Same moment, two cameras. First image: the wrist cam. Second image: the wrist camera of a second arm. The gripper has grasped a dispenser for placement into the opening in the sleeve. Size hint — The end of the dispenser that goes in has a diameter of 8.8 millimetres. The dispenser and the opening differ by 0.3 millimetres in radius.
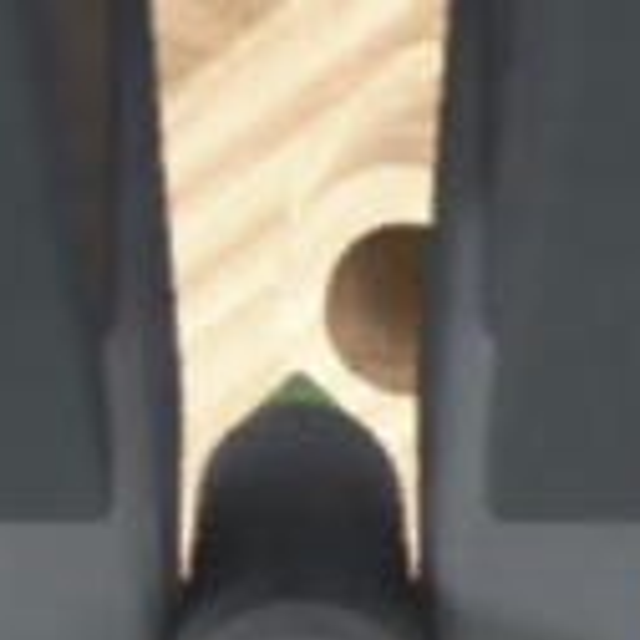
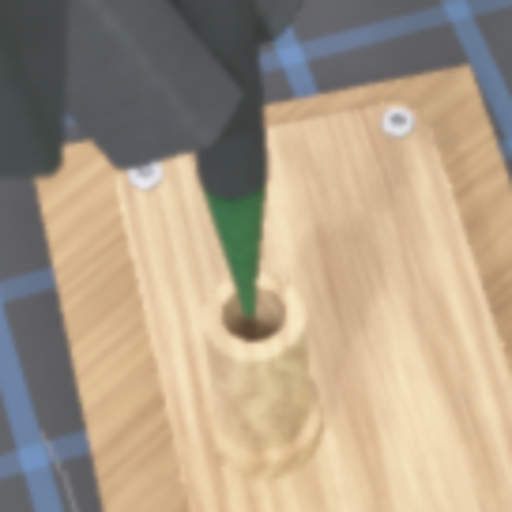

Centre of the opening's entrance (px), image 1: (408, 310)
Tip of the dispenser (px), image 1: (299, 388)
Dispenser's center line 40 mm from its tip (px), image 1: (299, 568)
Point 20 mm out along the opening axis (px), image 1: (378, 404)
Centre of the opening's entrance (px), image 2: (253, 314)
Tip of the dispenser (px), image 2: (249, 312)
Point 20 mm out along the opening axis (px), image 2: (246, 236)
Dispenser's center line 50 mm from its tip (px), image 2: (218, 44)
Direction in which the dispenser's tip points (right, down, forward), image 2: [0.03, 0.56, 0.82]
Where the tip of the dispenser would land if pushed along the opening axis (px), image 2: (252, 346)
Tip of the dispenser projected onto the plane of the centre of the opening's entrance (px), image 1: (317, 345)
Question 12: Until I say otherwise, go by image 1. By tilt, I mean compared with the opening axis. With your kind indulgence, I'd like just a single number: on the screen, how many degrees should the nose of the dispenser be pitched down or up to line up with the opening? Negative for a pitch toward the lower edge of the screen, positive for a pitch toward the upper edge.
+4.0°
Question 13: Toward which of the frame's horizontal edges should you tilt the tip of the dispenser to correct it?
Toward the top edge
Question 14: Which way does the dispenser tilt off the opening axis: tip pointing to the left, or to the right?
Left
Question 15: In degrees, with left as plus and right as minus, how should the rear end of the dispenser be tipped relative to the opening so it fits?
+5.9°
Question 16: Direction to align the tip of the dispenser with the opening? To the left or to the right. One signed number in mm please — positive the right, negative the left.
5
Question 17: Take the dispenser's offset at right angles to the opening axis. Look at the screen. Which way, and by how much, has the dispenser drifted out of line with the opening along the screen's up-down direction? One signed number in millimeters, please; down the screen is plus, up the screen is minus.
+2 mm
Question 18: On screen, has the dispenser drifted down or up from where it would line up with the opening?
Down
